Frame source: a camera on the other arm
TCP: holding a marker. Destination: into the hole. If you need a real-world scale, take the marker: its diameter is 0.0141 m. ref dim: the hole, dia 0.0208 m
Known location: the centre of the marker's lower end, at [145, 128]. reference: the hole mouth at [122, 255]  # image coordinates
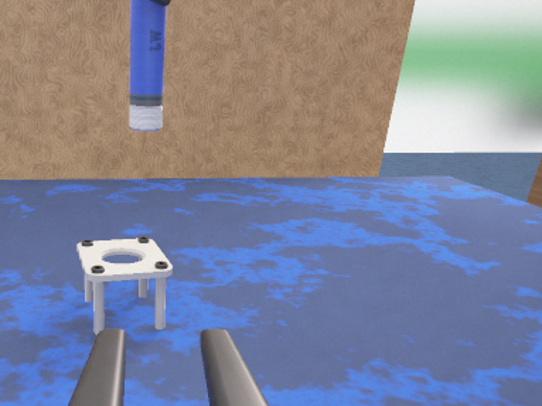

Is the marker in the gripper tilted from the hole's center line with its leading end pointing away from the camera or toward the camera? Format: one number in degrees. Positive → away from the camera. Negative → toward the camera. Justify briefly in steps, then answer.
If it were straight, the marker would be seen about 83° from end-on
It's seen about 80° from end-on
Its top leans 83 - 80 = 3° toward the camera, so its leading end points away from the camera
=> 3
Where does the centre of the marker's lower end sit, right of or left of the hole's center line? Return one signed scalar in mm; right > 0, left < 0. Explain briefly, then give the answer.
Leading end at [145, 128], hole at [122, 255]
Gap along the axis ≈ 59.8 mm
Pushed straight in, it lands at [143, 259]
Its miss has a component of 21.7 px right
Scale that way ≈ 2.04 px/mm
Offset = 21.7 / 2.04 = 10.6 mm
=> 10.6
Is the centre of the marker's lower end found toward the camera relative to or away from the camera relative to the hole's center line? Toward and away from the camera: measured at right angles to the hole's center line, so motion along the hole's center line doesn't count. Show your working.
Leading end at [145, 128], hole at [122, 255]
Gap along the axis ≈ 59.8 mm
Pushed straight in, it lands at [143, 259]
Its miss has a component of 3.5 px toward the camera
Scale that way ≈ 0.7 px/mm
Offset = 3.5 / 0.7 = 5.0 mm
=> Toward
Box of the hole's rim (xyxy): [101, 248, 143, 262]
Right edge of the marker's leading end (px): [159, 129]
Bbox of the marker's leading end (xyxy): [131, 126, 159, 131]
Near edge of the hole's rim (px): [121, 262]
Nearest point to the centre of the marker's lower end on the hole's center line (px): [121, 127]
